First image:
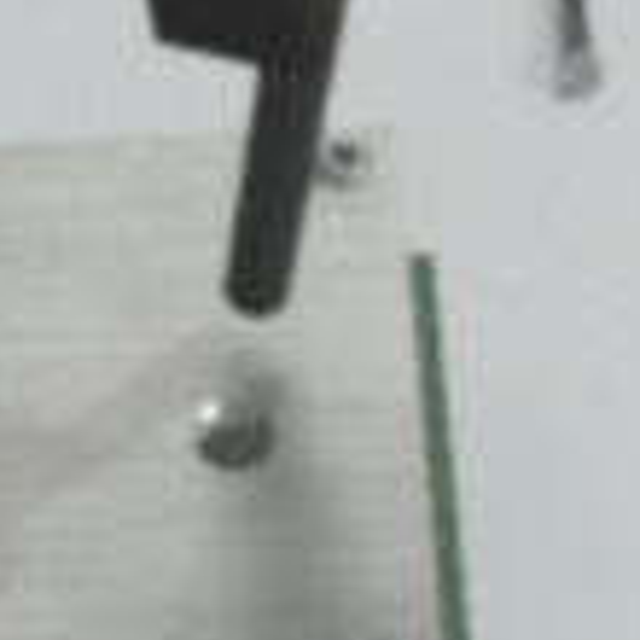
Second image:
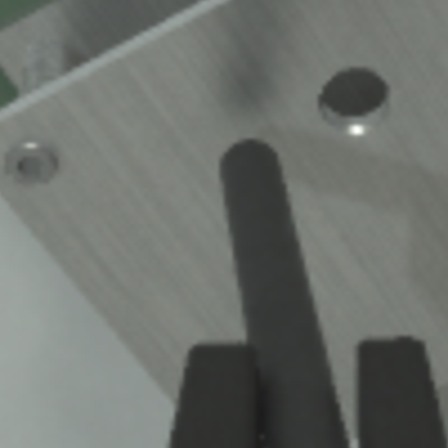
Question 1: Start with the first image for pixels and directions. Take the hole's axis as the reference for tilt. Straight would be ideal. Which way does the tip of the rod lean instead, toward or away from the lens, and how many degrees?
Away from the lens, 8°
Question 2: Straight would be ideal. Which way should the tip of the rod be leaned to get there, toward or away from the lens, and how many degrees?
Toward the lens, 8°
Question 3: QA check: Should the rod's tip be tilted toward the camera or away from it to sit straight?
The tip should be tilted 8° toward the camera.
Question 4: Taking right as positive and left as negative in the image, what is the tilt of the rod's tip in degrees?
-6°
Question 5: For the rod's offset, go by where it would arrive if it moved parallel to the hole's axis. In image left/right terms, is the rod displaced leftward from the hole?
No
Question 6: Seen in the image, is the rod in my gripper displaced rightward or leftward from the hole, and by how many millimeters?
Rightward, 2 mm
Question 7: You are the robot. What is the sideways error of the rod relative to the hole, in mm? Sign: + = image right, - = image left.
+2 mm
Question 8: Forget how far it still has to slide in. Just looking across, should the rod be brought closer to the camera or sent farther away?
closer
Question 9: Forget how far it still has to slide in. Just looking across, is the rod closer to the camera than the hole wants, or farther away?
farther away
